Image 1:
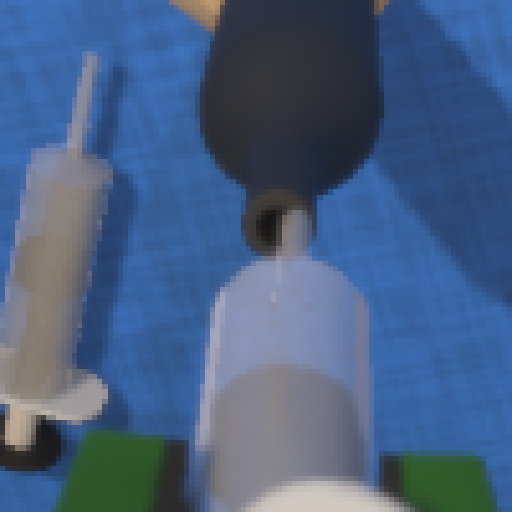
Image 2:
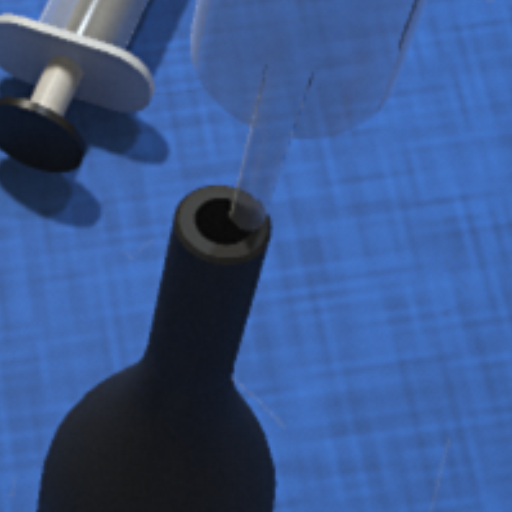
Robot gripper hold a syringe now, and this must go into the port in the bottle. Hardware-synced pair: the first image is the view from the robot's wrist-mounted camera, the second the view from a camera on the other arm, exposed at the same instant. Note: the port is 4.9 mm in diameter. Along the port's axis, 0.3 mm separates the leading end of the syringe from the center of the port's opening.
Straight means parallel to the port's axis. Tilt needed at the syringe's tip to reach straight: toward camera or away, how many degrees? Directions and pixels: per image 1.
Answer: Away, 6.3°

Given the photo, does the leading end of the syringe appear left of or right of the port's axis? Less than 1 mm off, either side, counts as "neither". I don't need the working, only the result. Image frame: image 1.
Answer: right

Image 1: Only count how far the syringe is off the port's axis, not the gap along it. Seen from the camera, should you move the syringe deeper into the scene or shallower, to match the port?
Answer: Deeper

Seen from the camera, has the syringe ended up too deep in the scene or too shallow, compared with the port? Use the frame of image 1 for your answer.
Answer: Too shallow
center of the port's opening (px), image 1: (278, 227)
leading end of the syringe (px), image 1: (296, 221)
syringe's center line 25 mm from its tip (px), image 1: (290, 334)
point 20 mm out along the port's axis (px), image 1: (272, 295)
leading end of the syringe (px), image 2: (247, 215)
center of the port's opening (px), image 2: (223, 221)
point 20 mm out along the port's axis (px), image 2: (263, 56)
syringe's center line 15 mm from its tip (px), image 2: (277, 112)
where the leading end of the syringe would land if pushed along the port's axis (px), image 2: (247, 217)
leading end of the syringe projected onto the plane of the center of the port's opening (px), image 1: (296, 220)
